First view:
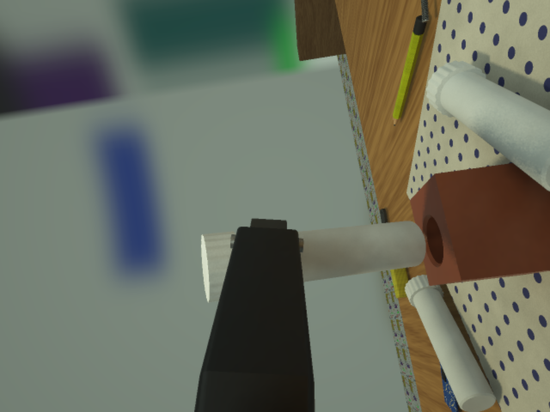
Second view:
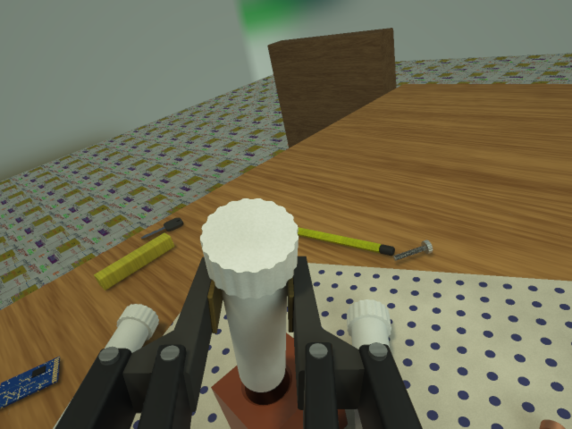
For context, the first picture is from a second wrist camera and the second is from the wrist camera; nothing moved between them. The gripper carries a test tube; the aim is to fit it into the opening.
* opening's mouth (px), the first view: [432, 240]
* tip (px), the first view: [411, 243]
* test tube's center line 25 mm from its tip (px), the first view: [369, 248]
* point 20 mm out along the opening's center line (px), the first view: [393, 245]
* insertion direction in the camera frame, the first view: [0.99, -0.13, -0.06]
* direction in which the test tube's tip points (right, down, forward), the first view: [0.96, -0.07, 0.28]
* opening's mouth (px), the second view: [266, 381]
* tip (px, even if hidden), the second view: [262, 368]
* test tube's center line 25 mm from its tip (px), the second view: [260, 347]
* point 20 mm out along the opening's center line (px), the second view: [257, 356]
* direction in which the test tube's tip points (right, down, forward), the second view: [-0.01, 0.69, 0.73]
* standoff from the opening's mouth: 10 mm
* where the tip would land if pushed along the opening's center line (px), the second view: [266, 381]
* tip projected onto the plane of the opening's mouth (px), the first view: [432, 240]
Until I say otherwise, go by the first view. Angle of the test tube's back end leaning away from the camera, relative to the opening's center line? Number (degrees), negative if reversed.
-20
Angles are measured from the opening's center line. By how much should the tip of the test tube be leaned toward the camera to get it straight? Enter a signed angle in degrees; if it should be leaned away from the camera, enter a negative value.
20°
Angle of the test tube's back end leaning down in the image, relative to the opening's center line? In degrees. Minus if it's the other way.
0
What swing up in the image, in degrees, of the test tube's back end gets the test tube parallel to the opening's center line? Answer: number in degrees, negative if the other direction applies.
0
